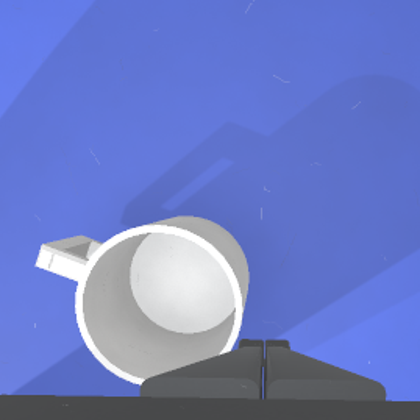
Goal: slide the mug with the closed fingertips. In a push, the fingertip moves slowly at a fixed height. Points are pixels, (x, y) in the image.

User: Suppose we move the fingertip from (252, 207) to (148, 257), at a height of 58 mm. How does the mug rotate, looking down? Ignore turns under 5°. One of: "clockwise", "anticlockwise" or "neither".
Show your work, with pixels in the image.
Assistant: In the image, it goes mostly left.
The center of mass is at (168, 284). Projected to the push's height, it's at (160, 292).
The push's line passes above the center of mass.
Pushing left, above the center of mass, turns it counterclockwise.
Answer: anticlockwise
